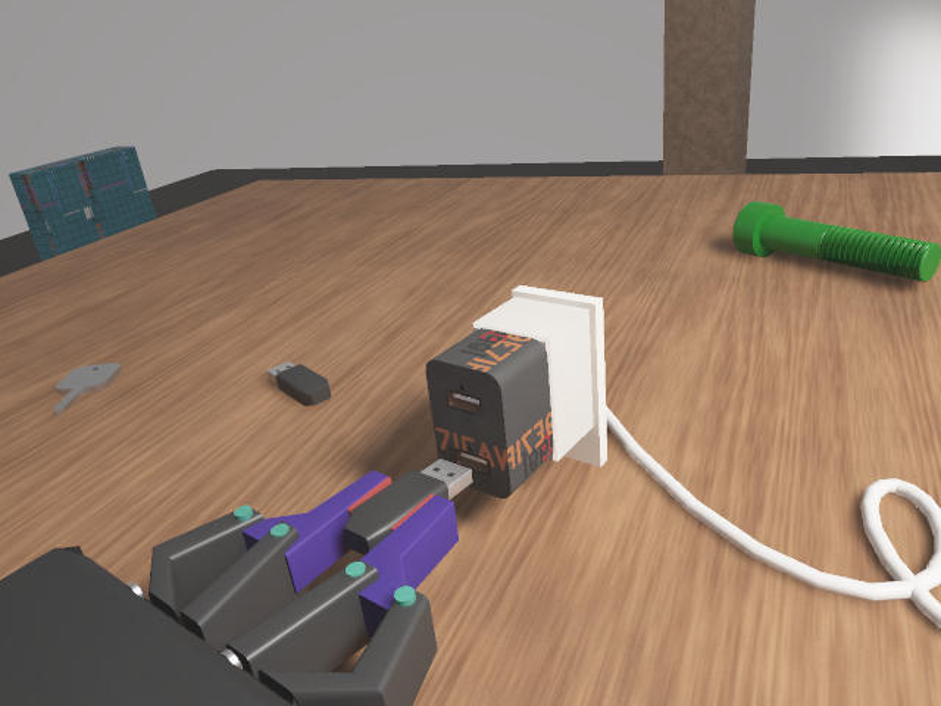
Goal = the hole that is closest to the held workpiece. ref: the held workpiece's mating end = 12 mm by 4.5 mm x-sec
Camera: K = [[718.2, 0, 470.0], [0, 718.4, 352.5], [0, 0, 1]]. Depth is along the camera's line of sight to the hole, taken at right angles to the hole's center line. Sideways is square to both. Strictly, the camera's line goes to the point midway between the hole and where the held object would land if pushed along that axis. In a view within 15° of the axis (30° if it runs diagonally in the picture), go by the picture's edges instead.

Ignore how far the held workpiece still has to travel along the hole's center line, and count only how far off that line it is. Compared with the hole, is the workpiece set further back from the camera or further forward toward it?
Further forward
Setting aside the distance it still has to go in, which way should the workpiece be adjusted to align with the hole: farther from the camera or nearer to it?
Farther
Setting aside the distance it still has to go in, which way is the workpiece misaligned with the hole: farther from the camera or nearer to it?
Nearer
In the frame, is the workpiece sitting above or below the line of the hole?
Above
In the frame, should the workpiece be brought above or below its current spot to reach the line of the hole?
Below
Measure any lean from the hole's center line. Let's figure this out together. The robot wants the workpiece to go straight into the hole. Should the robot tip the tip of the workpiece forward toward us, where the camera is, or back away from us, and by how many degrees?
Forward toward us, 4 degrees.
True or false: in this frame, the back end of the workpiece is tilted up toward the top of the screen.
True
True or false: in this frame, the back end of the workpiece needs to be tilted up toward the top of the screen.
False
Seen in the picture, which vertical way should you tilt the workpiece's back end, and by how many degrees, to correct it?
Down, 3°
